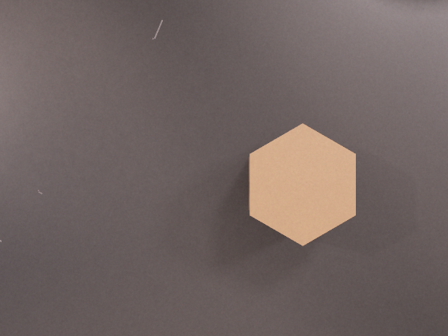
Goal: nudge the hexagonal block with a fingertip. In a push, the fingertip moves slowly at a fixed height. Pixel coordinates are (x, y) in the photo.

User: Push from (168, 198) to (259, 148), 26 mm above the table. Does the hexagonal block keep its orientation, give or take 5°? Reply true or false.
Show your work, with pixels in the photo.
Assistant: In the photo, it goes mostly right.
The center of mass is at (297, 184).
The push's line passes above the center of mass.
Pushing right, above the center of mass, turns it clockwise.
Answer: false
